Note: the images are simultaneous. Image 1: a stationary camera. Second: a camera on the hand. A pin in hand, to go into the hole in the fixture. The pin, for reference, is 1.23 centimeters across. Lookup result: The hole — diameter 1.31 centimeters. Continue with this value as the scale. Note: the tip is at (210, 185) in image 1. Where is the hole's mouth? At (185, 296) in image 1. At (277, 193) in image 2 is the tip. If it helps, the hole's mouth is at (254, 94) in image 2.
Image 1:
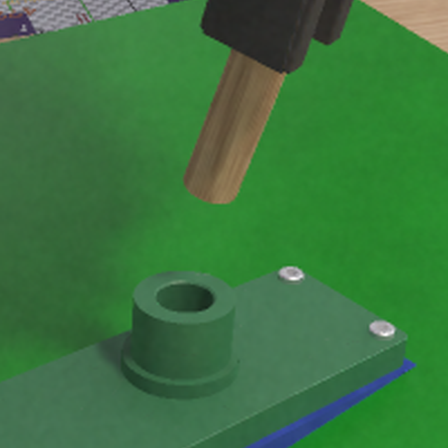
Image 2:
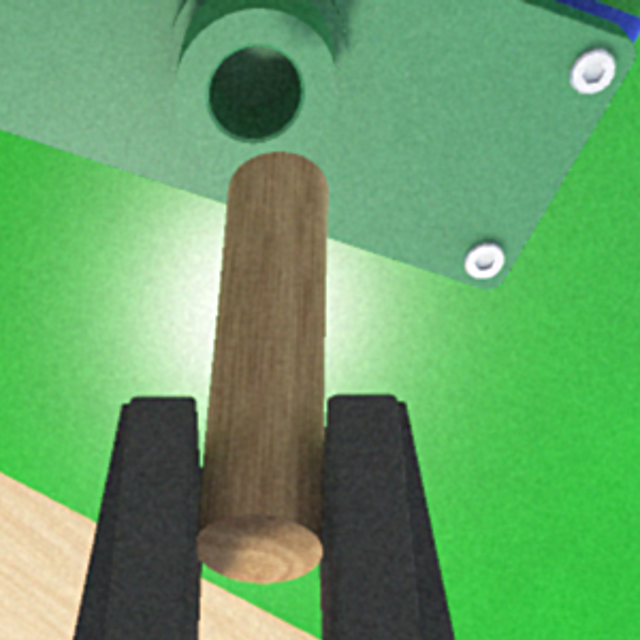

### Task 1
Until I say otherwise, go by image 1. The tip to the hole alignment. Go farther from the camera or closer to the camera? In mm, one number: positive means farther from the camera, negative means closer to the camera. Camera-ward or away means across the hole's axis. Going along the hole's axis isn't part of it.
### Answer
-1.5
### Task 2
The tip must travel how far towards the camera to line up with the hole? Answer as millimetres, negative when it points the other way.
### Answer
1.5
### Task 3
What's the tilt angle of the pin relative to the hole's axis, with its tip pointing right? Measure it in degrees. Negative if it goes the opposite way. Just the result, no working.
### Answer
-13.5
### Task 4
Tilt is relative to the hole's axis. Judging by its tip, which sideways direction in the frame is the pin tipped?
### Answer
Left
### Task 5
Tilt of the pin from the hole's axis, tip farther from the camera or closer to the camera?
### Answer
farther
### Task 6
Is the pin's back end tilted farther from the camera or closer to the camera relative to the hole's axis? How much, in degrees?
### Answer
closer, 9.5°
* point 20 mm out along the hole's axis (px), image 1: (190, 219)
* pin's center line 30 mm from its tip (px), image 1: (252, 77)
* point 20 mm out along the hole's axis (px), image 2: (253, 148)
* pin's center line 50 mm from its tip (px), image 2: (258, 530)
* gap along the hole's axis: 27.9 mm
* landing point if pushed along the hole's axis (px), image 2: (275, 112)
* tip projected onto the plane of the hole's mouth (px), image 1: (201, 293)
